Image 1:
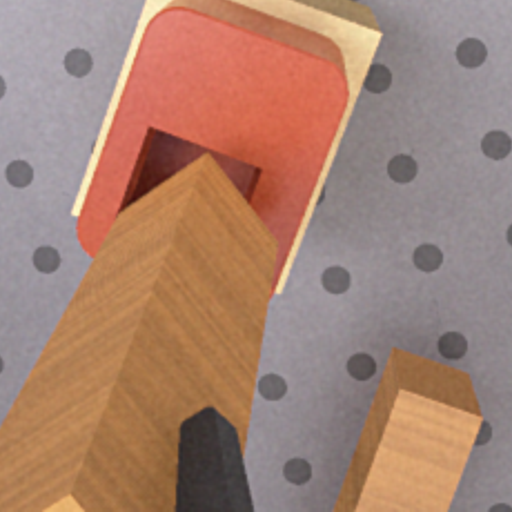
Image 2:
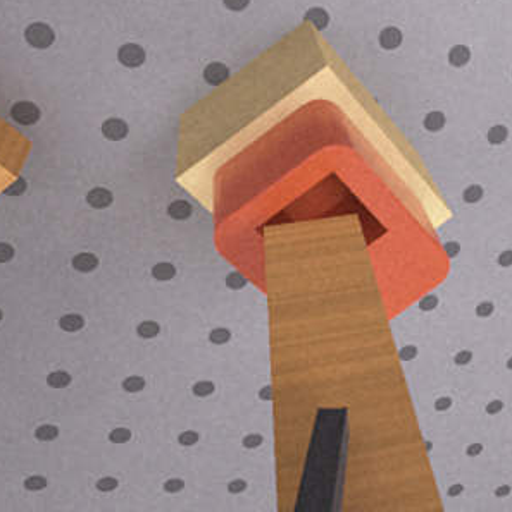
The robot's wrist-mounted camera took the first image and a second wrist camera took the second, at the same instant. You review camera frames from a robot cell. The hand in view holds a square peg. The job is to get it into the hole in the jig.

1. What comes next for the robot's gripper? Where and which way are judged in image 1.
Tilt the square peg's back end 5° toward the camera, pivoting on its tip. Roll it 33° counterclockwise, as seen from its back end. Move the square peg 4.7 mm left. Then guide it straight in.
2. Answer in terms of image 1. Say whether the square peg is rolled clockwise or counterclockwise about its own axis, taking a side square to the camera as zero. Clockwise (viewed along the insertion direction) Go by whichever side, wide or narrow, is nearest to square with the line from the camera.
Clockwise
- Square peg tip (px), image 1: (197, 228)
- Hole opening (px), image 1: (185, 202)
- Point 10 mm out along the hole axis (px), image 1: (179, 217)
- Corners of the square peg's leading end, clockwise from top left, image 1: (118, 214), (207, 152), (278, 242), (188, 301)
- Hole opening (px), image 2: (323, 230)
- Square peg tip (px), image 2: (314, 260)
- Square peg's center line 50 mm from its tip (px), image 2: (334, 381)
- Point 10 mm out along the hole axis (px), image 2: (328, 249)
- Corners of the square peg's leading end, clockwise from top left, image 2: (263, 227), (357, 214), (362, 291), (273, 305)
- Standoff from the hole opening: 11.0 mm
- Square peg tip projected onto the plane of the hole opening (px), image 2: (310, 238)
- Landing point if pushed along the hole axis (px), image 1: (203, 210)
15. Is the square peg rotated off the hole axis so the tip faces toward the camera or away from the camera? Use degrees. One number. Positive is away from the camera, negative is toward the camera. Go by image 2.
5
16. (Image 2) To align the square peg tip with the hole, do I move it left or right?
Right
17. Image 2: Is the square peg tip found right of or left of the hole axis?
Left
